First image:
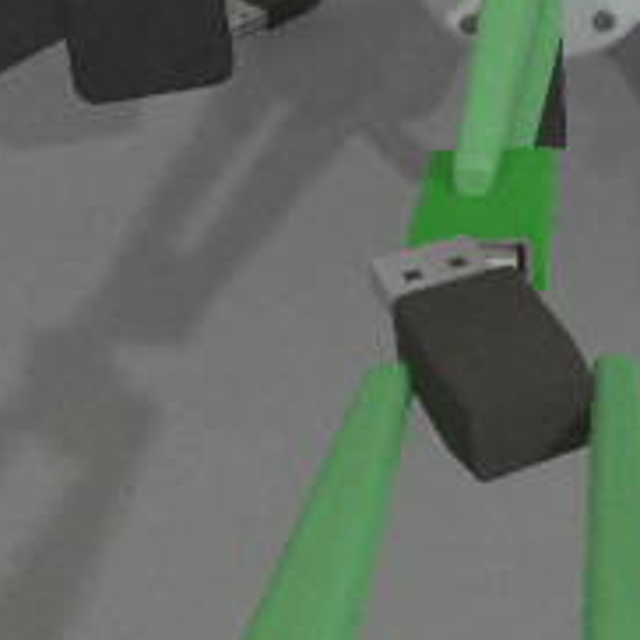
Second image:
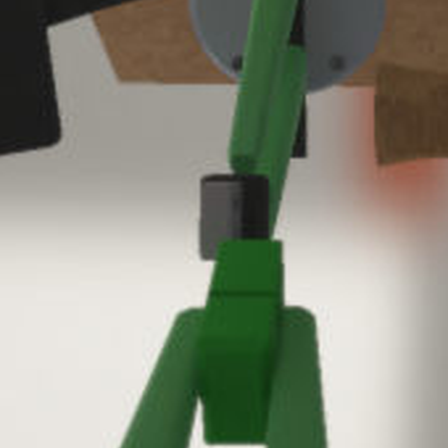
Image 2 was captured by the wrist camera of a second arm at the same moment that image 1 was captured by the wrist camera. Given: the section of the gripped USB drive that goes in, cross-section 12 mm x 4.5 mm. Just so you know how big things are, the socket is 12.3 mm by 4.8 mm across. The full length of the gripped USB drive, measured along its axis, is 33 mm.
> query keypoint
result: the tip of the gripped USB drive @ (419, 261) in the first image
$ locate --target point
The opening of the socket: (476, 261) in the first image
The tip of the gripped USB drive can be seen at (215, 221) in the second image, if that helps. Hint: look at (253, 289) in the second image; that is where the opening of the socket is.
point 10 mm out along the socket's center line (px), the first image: (468, 305)
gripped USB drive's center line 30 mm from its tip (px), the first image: (521, 408)
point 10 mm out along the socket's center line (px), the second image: (259, 252)
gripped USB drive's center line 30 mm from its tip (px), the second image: (243, 213)
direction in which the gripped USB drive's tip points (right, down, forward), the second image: [-0.03, -0.11, -0.99]
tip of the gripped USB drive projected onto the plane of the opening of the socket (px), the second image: (206, 259)
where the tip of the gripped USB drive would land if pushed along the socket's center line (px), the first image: (432, 215)

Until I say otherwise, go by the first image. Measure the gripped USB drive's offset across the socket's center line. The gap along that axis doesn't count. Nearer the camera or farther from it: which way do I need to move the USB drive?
Farther from it.

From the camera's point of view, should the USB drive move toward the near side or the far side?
Toward the far side.

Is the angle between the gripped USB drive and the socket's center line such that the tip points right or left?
left

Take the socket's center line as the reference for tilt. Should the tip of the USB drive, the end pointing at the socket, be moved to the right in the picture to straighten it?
Yes

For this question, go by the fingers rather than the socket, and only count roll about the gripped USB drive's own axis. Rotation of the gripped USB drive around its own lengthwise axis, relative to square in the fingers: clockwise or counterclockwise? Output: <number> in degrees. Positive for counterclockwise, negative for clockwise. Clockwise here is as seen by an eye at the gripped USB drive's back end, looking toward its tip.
-0.6

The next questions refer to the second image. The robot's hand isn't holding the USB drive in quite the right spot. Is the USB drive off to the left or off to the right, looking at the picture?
It's off to the left.

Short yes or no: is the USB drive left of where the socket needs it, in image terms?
Yes
